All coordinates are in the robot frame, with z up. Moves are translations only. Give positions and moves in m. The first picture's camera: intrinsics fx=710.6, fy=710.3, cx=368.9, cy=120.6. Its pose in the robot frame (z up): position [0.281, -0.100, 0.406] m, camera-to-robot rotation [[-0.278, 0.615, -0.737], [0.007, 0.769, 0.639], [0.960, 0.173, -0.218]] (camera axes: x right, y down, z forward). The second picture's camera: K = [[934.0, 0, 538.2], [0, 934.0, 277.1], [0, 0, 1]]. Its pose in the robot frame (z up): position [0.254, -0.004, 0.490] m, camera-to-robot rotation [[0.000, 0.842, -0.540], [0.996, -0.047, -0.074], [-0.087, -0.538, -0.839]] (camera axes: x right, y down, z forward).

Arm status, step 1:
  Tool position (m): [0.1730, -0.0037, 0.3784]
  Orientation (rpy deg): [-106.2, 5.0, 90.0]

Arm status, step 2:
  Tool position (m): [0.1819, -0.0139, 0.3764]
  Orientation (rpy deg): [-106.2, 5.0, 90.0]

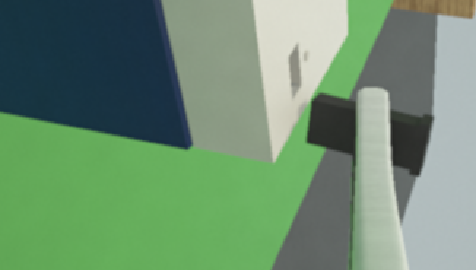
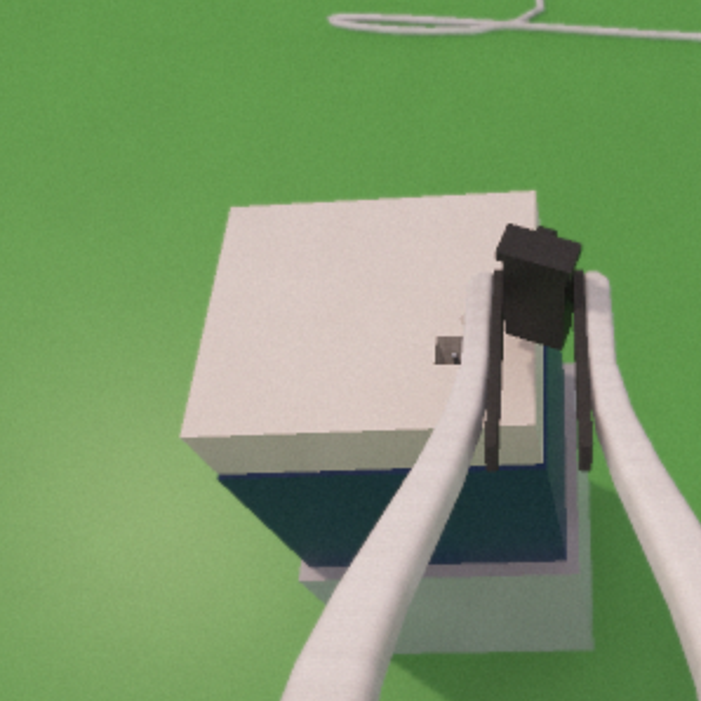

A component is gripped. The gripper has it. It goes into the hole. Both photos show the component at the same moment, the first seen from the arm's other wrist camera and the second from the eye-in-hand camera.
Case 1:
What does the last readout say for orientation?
[-106.2, 5.0, 90.0]
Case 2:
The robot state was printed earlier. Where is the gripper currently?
[0.1819, -0.0139, 0.3764]
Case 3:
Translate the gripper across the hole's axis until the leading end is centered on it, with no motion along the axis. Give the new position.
[0.1836, -0.0254, 0.3764]
